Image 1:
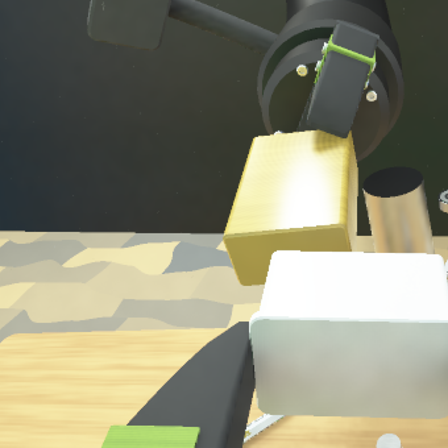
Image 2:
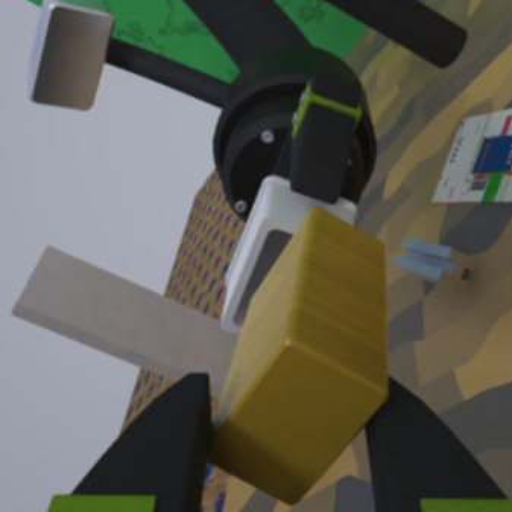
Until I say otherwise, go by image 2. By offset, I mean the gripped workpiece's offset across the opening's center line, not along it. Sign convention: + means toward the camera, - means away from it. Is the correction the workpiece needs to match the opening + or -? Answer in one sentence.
The correction is -.
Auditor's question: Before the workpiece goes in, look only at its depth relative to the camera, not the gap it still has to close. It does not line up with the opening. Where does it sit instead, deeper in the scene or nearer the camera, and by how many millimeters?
Nearer the camera, 18.6 mm
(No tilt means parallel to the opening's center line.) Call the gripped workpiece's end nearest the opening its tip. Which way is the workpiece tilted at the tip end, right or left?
Right
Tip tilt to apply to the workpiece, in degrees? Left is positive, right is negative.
+6°
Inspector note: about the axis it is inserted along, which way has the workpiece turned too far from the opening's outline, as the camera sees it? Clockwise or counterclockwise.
clockwise
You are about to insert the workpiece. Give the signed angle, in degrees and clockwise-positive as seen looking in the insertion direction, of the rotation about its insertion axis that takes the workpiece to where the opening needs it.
-9°
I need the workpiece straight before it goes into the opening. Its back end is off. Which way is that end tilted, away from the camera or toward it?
Toward the camera.
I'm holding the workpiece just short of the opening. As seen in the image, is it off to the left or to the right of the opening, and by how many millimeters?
To the right, 8.5 mm
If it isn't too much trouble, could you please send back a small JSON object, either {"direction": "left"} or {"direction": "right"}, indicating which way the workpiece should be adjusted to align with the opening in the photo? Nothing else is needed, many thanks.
{"direction": "left"}
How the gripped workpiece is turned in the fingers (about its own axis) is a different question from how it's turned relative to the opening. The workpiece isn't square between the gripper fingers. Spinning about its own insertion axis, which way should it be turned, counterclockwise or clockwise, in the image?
counterclockwise
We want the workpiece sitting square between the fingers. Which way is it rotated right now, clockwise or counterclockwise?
Right now it's rotated clockwise, by 29°.
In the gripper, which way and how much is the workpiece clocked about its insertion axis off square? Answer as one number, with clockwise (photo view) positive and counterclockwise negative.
29°
